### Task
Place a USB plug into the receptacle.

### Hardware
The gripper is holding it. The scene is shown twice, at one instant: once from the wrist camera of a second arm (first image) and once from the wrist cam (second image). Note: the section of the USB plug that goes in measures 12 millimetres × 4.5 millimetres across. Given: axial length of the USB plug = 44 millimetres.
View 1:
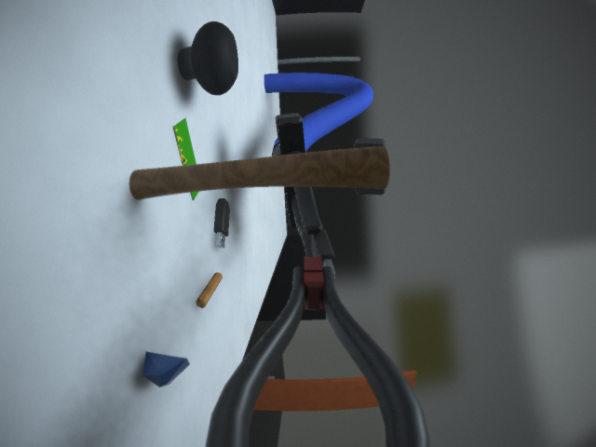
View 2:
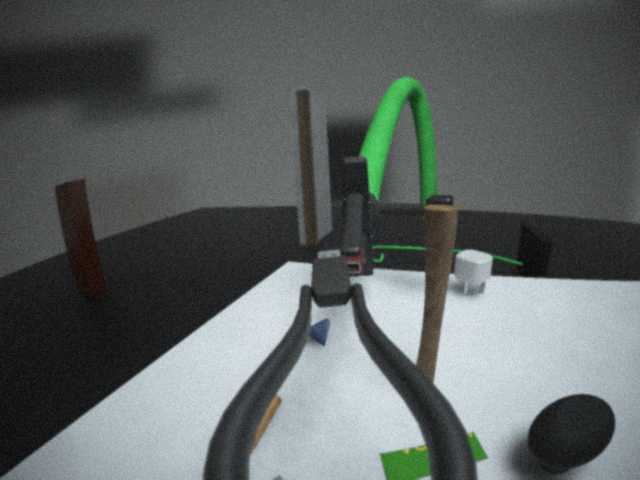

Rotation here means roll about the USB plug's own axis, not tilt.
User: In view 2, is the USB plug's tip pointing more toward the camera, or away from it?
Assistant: away

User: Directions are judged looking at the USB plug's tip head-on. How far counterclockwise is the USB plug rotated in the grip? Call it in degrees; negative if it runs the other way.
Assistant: -5

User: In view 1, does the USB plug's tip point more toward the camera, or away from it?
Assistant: toward

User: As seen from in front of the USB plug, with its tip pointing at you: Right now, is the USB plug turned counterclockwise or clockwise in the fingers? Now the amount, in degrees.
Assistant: clockwise, 5°
